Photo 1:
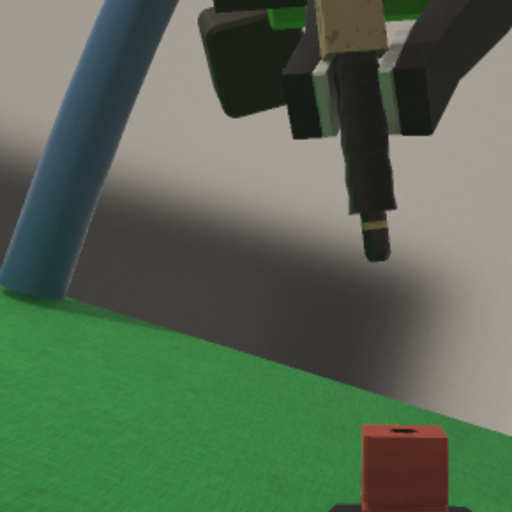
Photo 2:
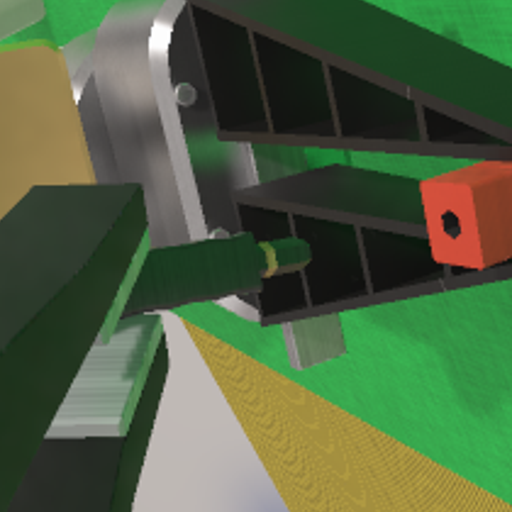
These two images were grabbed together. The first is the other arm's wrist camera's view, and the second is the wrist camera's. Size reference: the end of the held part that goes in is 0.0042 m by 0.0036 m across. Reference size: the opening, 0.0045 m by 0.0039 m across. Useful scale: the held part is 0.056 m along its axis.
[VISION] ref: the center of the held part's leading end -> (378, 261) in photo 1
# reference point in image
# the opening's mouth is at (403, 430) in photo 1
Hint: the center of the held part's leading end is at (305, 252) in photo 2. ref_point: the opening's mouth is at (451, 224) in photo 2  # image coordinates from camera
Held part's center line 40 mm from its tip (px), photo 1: (349, 14)
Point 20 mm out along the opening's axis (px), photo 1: (403, 291)
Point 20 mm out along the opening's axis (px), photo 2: (332, 267)
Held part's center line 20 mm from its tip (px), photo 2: (150, 280)
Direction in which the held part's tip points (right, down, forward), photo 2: [0.83, -0.18, 0.53]
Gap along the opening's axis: 24.5 mm
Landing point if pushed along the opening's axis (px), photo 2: (456, 200)
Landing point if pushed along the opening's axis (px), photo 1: (377, 428)
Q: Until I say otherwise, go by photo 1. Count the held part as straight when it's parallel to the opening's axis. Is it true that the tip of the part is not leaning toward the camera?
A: Yes
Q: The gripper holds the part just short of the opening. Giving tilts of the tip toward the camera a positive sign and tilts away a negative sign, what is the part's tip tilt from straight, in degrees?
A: -3°
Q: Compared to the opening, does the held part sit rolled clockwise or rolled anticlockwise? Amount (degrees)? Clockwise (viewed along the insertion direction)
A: Hard to tell from this view: probably between 1° clockwise and 29° anticlockwise. I'd look again from closer, or from another side.
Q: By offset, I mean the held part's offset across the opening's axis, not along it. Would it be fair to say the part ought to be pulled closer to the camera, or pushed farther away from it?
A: pulled
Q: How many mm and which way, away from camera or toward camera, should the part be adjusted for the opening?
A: 1.9 mm toward the camera.
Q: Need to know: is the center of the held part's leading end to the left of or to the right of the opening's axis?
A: Left
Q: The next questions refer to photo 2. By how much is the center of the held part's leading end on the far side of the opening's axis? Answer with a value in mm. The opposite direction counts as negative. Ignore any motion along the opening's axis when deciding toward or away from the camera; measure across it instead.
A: -3.0
